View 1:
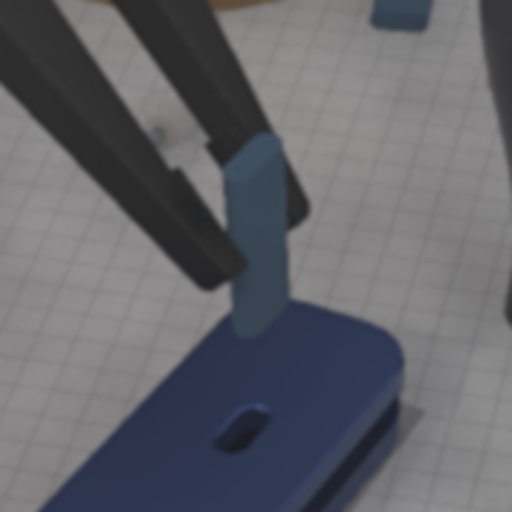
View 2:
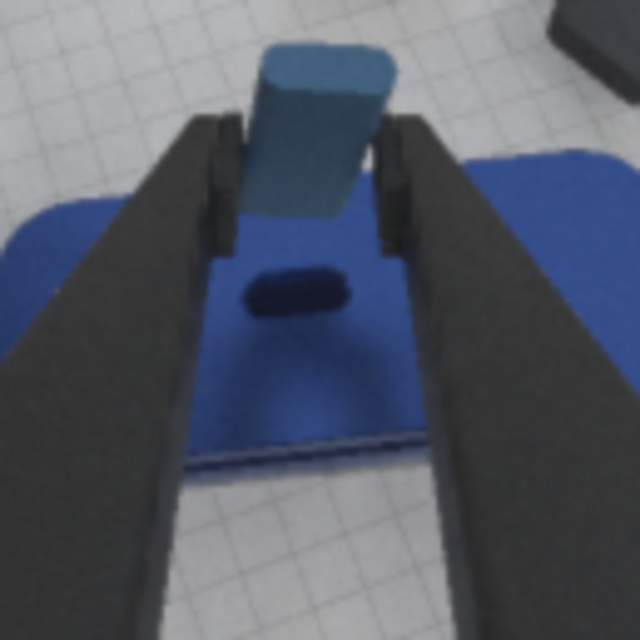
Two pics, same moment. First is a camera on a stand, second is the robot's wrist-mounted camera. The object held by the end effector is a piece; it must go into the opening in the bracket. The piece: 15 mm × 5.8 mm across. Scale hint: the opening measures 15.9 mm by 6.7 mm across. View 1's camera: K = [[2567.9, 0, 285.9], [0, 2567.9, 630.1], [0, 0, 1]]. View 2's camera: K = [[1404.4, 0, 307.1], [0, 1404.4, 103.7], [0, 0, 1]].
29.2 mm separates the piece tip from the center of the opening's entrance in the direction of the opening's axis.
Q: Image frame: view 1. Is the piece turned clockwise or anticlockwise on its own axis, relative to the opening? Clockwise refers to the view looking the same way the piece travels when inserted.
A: Clockwise

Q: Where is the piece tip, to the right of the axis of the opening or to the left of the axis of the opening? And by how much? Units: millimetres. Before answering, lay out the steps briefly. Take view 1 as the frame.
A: Tip at [261, 313], opening at [242, 429]
Gap along the axis ≈ 29.2 mm
Pushed straight in, it lands at [259, 435]
Its miss has a component of 16.9 px to the right
Scale that way ≈ 5.08 px/mm
Offset = 16.9 / 5.08 = 3.3 mm
So: 3.3 mm right

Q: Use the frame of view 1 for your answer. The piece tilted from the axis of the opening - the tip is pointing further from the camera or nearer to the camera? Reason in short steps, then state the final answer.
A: If it were straight, the piece would be seen about 55° from end-on
It's seen about 48° from end-on
Its rear end leans 55 - 48 = 7° nearer to the camera, so its tip points further from the camera
So: Further
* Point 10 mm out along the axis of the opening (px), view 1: [243, 388]
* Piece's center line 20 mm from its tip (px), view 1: [257, 231]
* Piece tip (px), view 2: [290, 197]
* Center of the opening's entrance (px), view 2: [295, 292]
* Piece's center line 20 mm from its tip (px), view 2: [309, 133]
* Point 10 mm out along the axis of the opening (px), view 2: [294, 271]
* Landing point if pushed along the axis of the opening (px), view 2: [293, 268]
